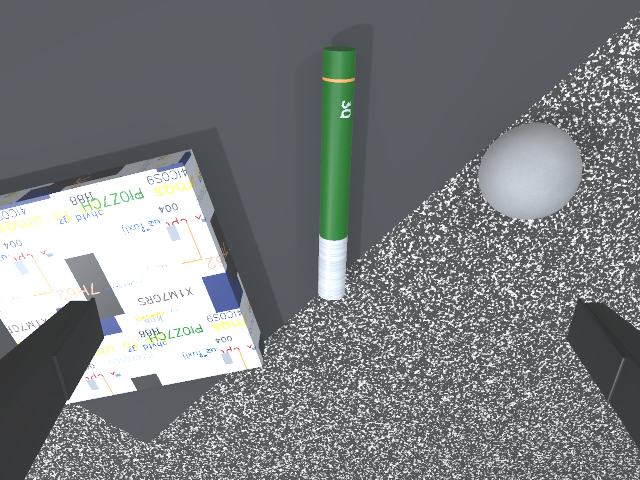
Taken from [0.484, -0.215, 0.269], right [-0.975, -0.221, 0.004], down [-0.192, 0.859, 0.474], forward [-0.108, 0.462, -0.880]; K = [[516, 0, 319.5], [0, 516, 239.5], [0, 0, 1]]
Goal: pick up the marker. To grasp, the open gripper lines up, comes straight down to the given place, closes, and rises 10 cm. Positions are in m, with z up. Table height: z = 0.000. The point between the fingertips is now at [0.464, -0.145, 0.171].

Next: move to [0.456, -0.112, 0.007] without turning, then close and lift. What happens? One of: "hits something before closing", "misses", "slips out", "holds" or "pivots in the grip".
holds

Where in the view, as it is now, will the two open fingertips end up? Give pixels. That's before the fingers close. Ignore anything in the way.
[224, 185] and [426, 186]

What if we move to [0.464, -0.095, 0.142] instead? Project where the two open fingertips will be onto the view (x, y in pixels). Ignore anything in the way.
[130, 382] and [465, 383]

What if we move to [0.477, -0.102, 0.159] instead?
[64, 399] and [443, 400]
